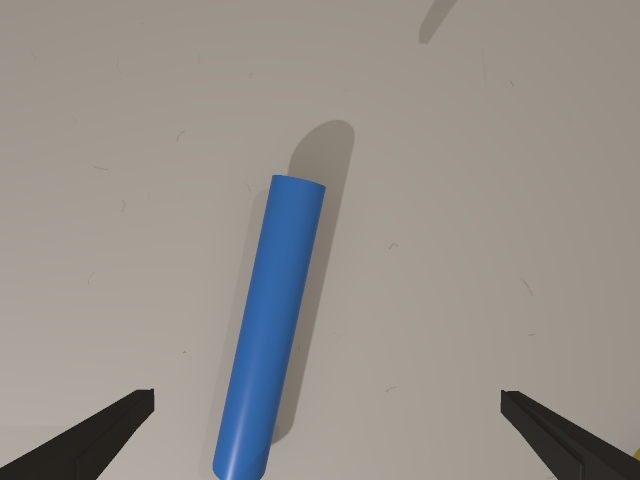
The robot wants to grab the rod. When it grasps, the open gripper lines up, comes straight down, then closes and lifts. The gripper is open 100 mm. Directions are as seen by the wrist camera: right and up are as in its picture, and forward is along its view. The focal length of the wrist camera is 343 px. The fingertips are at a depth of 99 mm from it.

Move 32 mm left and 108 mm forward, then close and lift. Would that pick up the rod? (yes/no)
yes
